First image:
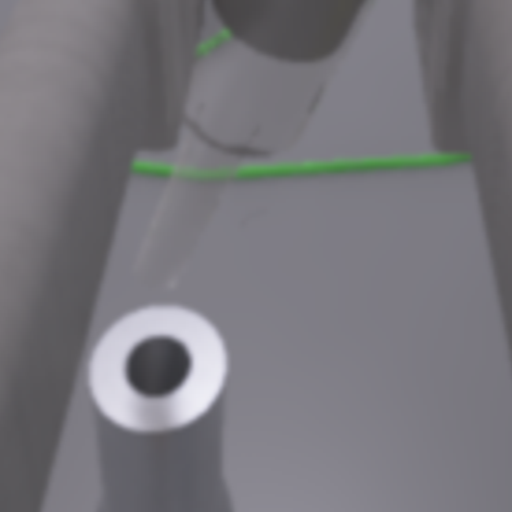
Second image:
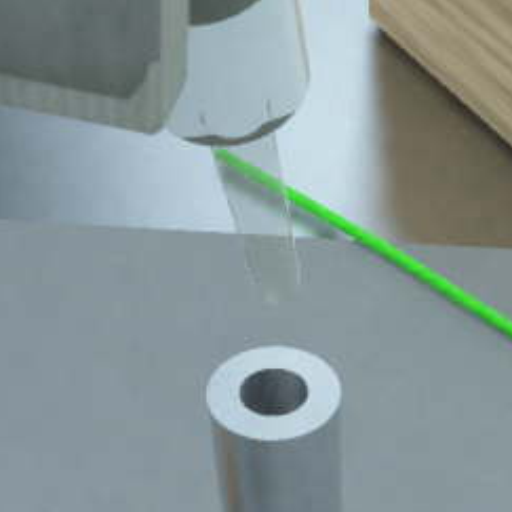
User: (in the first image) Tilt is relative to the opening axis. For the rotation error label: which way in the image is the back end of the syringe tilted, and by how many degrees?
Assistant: Right, 16°
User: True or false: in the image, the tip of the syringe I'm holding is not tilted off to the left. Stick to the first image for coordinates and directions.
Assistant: False
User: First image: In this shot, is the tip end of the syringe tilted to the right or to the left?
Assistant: It's tilted to the left.
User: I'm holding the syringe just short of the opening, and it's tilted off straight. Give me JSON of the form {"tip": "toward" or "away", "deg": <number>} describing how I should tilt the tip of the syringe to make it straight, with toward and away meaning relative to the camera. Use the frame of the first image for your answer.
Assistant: {"tip": "toward", "deg": 6}
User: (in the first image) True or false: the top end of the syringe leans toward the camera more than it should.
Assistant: True
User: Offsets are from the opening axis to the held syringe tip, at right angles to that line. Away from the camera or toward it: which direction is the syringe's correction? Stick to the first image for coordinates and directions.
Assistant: Toward the camera.
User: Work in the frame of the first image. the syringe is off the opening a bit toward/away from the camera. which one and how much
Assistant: away, 1.1 mm
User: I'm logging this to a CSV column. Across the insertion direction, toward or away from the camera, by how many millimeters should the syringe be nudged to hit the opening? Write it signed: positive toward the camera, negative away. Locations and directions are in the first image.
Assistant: 1.1
